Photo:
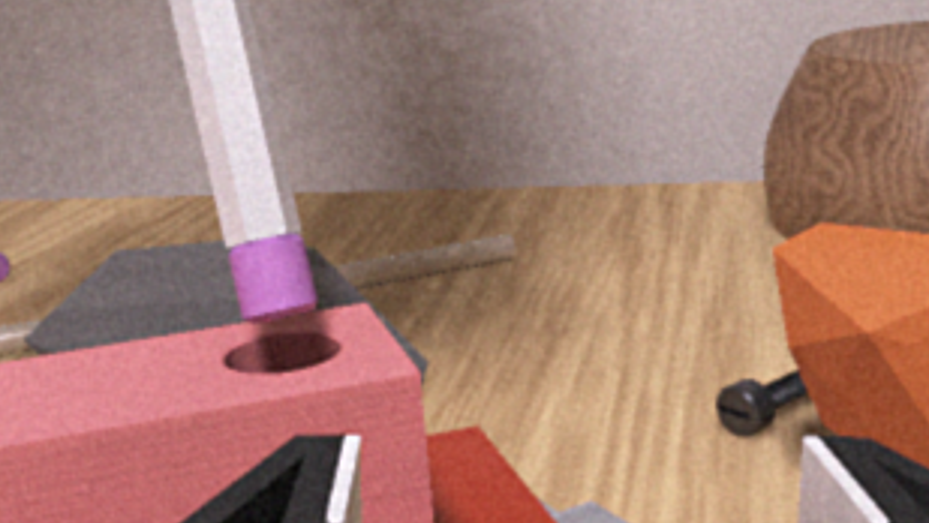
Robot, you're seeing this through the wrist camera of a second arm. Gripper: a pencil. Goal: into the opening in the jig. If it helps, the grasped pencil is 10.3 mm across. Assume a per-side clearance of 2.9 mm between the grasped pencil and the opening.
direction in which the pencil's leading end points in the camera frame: [0.22, 0.97, 0.00]
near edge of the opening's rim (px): [284, 372]

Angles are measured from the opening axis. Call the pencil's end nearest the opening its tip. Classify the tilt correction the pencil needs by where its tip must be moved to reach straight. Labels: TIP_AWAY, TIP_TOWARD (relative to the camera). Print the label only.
TIP_AWAY
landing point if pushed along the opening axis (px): [286, 354]
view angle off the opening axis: 70°
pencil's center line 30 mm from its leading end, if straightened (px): [254, 94]
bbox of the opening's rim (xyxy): [222, 330, 340, 373]
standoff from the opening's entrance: 5.3 mm
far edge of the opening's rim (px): [279, 332]

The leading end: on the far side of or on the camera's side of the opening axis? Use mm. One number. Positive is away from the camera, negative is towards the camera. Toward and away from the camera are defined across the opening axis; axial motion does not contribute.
-1.6

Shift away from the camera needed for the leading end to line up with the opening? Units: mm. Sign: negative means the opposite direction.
1.6

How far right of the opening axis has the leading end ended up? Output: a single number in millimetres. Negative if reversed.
0.6
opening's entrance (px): [282, 351]
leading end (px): [282, 317]
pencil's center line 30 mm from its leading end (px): [231, 98]
